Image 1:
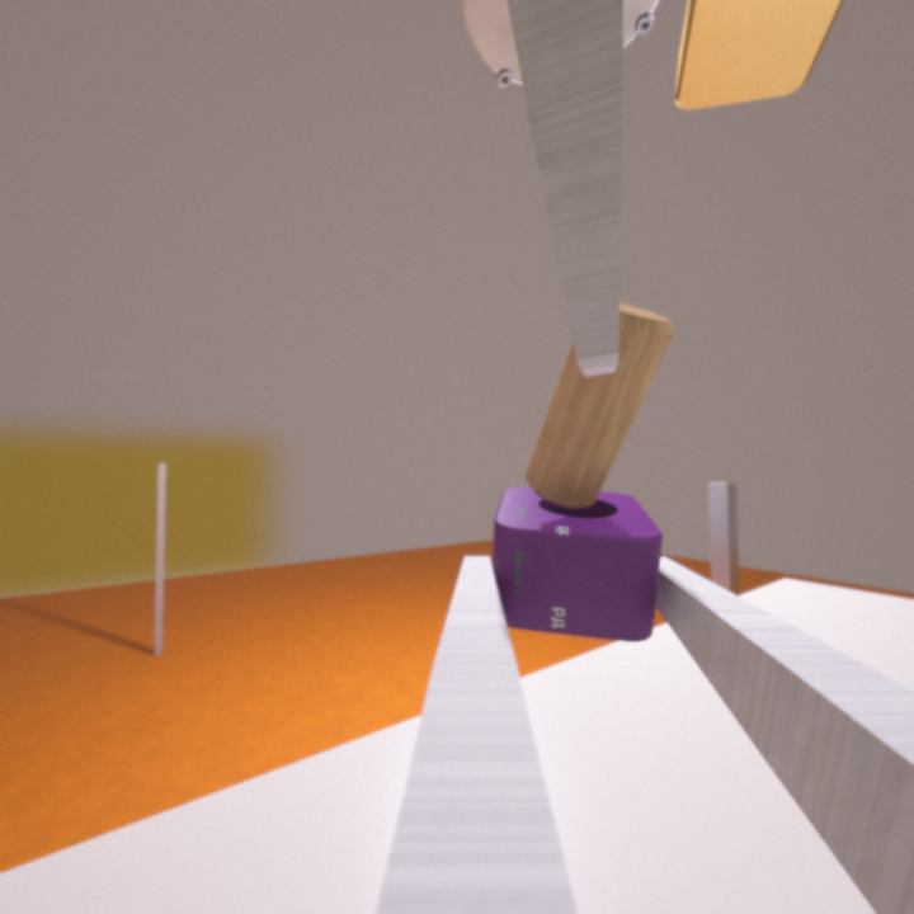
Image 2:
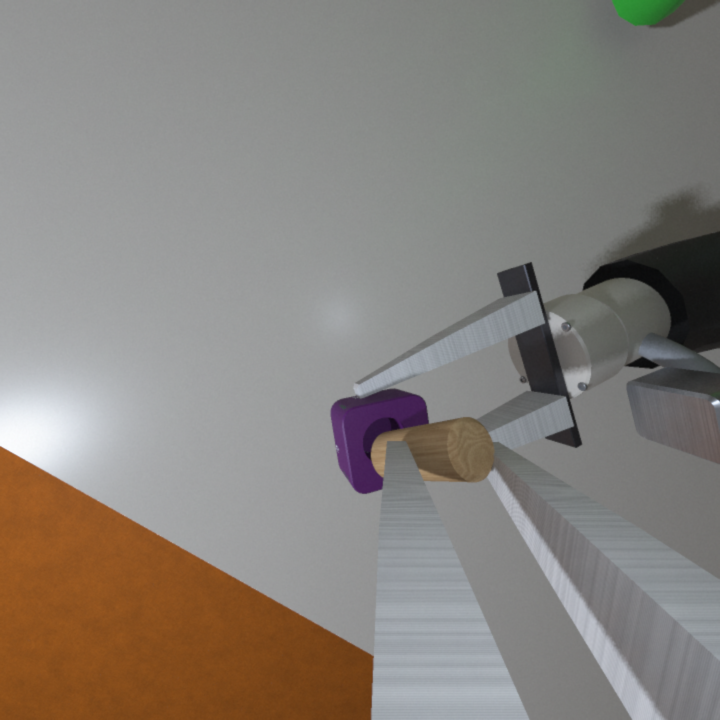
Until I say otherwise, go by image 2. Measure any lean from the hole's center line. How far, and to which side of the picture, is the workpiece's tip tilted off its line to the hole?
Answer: 13° to the left
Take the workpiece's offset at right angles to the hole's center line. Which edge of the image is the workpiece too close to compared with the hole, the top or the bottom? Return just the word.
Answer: bottom
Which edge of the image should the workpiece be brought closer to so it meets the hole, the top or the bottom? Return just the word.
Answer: top
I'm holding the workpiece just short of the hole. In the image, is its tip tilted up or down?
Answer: Down
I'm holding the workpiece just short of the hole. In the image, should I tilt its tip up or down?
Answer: Up
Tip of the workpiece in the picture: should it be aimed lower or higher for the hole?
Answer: higher
